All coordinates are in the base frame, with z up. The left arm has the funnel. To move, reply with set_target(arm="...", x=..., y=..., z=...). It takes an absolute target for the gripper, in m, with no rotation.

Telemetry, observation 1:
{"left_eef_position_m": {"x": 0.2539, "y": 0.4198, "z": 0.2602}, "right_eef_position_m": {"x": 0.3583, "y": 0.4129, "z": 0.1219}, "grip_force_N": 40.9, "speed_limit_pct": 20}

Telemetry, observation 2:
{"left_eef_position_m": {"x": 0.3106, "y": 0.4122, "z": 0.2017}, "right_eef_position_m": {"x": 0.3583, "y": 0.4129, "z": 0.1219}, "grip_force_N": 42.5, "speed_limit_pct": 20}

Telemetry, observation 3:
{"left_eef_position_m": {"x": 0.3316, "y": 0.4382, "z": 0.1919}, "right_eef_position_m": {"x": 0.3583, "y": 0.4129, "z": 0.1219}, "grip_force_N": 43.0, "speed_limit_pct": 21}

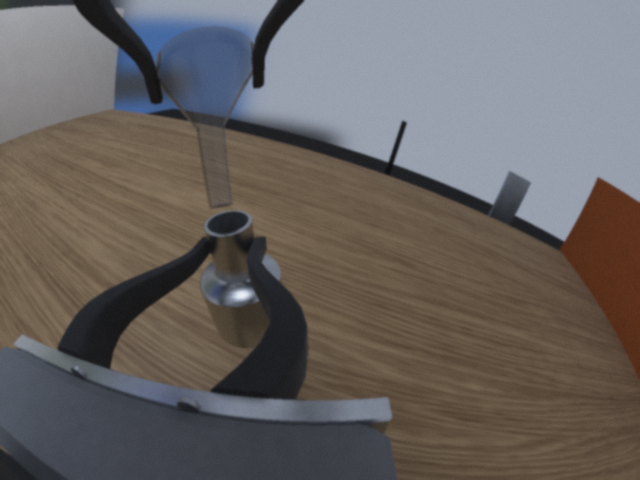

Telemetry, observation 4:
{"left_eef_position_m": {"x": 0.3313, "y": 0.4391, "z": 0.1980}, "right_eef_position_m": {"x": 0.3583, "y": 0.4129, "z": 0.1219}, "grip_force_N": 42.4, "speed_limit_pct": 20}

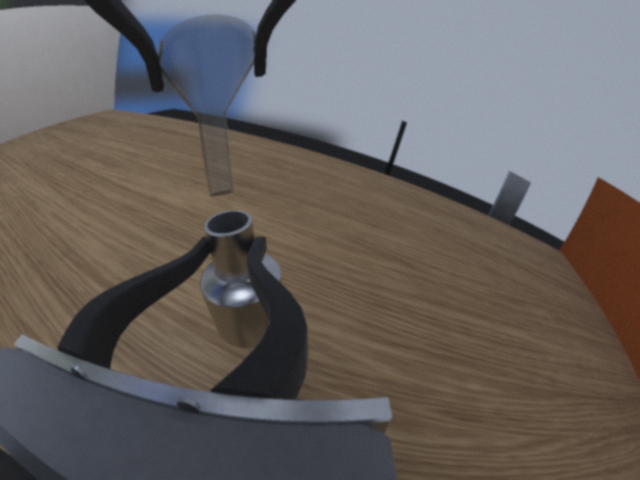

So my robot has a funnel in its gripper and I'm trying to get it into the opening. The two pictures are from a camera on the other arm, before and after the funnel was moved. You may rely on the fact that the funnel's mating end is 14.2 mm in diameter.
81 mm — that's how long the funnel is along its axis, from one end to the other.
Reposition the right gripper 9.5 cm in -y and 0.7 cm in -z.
set_target(arm="right", x=0.3583, y=0.3179, z=0.1149)
